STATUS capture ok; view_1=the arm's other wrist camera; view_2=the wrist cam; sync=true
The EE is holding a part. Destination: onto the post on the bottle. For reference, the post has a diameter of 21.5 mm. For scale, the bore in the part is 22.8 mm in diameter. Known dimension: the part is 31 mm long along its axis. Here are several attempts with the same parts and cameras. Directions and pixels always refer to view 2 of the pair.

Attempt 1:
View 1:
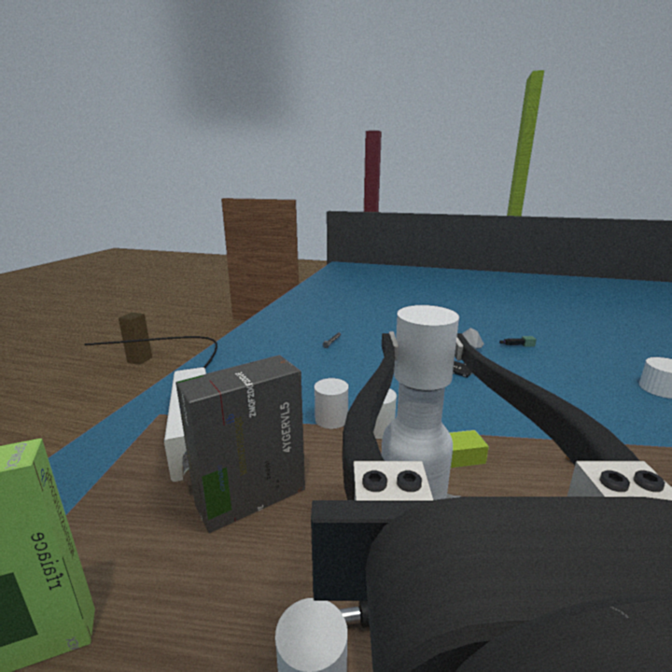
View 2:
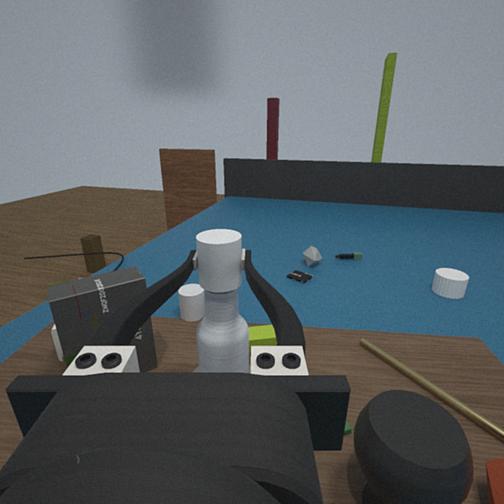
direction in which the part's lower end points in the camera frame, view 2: [0.00, 0.93, 0.37]

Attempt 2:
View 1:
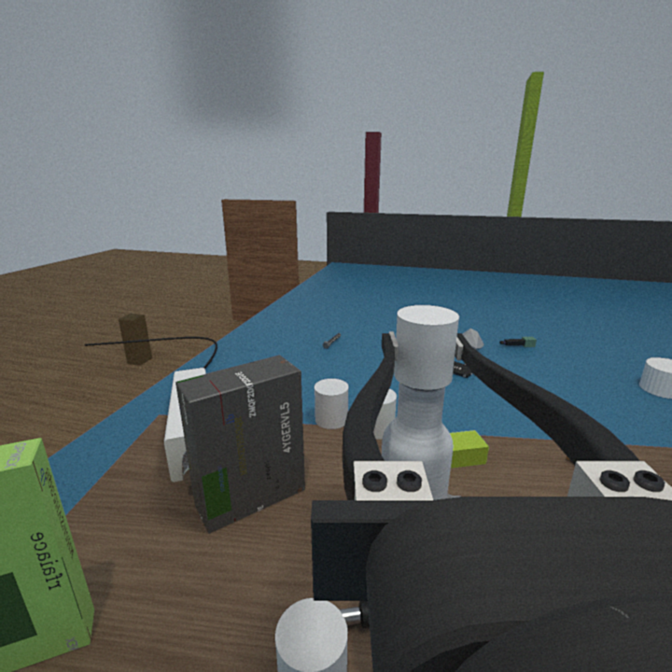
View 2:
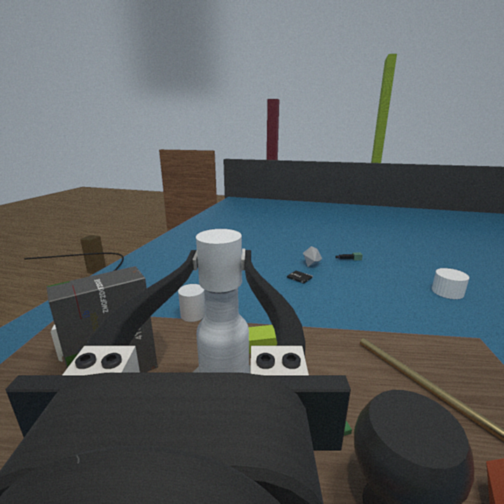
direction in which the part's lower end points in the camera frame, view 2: [0.00, 0.93, 0.37]

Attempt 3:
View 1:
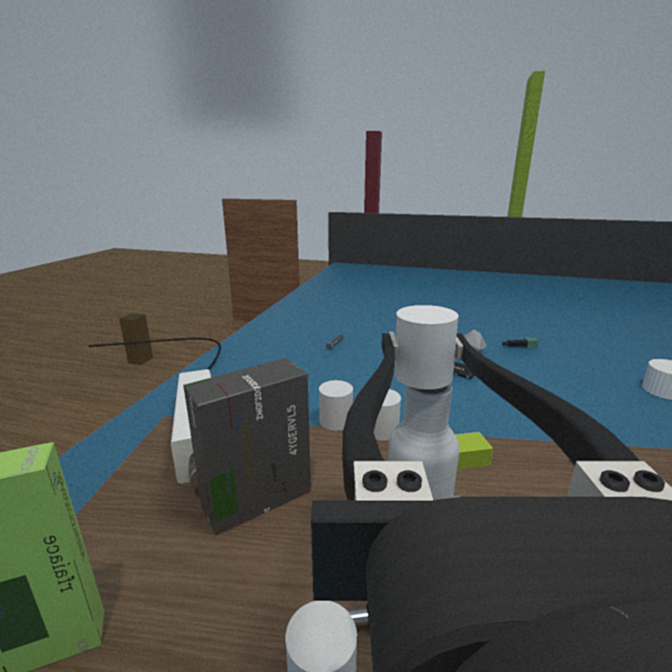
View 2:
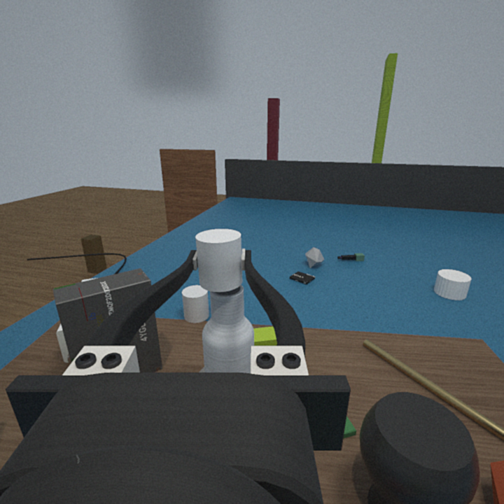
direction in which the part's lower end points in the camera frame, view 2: [0.02, 0.94, 0.35]

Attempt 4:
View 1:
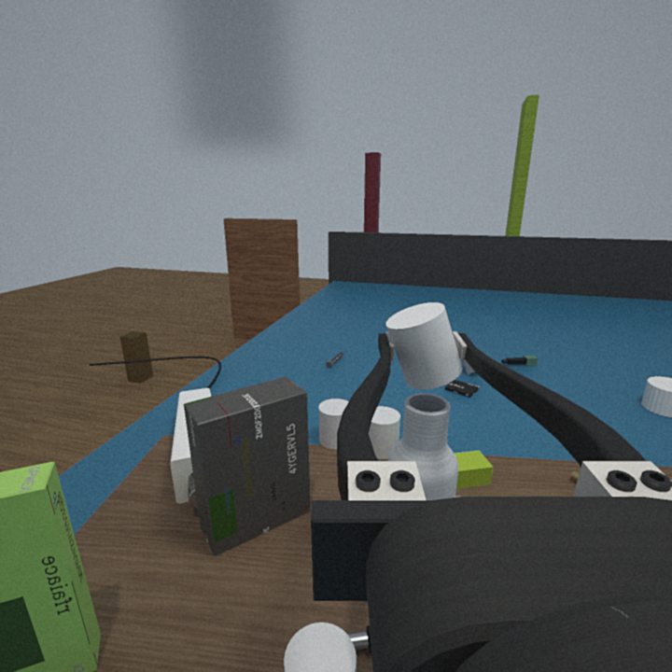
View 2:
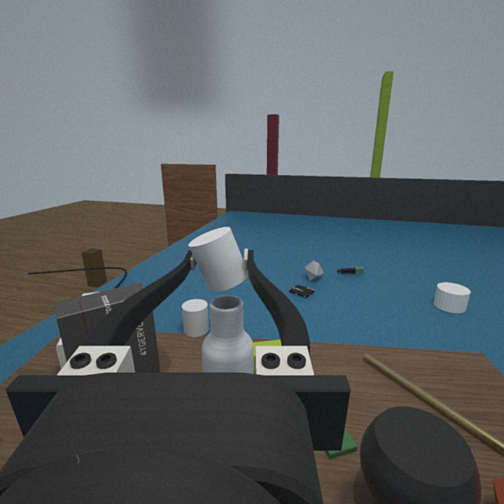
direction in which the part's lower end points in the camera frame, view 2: [0.35, 0.89, 0.31]

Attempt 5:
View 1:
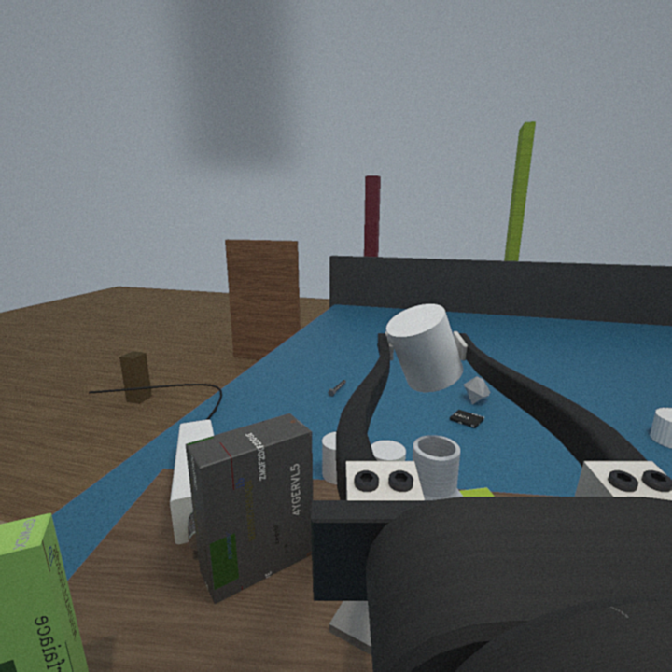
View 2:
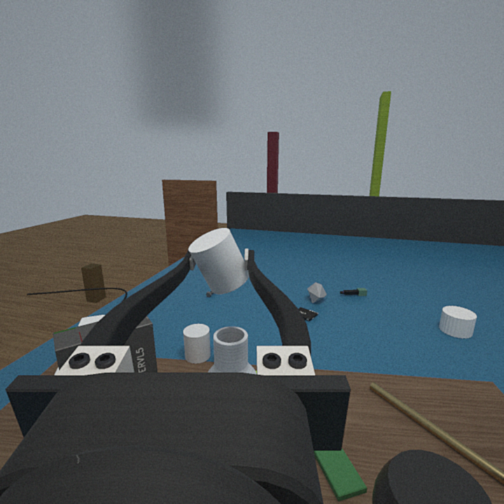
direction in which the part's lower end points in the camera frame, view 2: [0.38, 0.83, 0.41]

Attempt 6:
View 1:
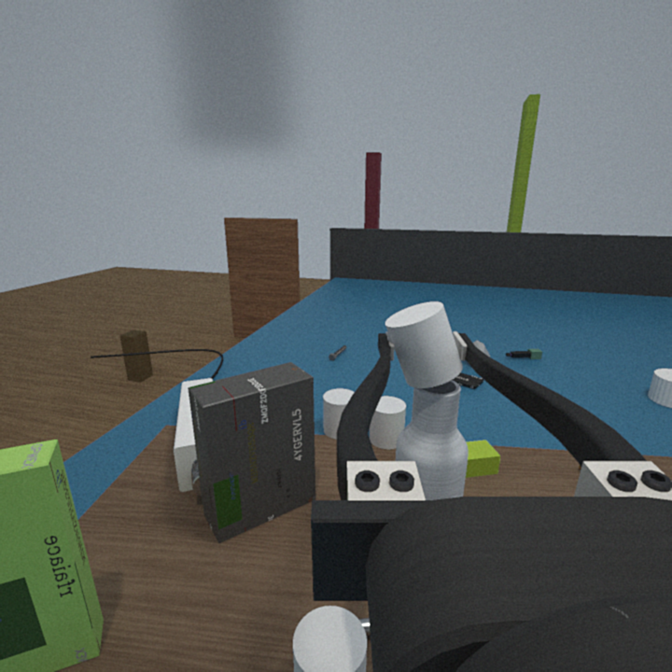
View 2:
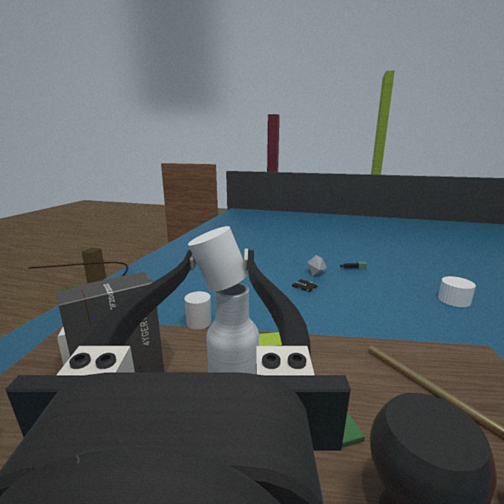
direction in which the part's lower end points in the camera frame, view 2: [0.36, 0.89, 0.26]
